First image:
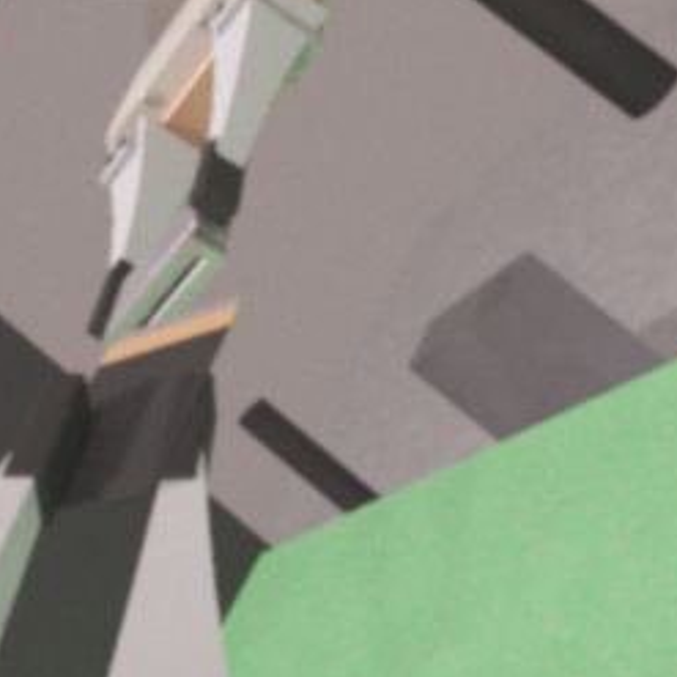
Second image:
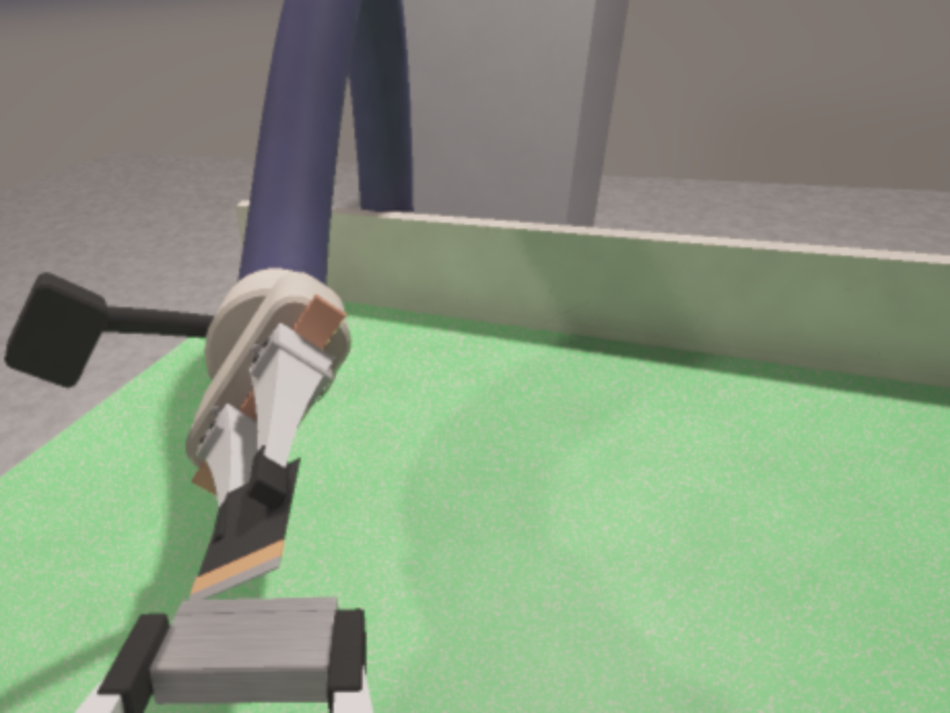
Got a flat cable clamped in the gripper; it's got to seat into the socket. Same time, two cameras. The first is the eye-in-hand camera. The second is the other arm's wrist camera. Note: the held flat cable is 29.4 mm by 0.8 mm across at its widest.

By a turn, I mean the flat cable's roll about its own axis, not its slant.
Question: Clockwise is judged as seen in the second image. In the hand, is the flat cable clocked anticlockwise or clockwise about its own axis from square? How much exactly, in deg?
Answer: 24.4° clockwise
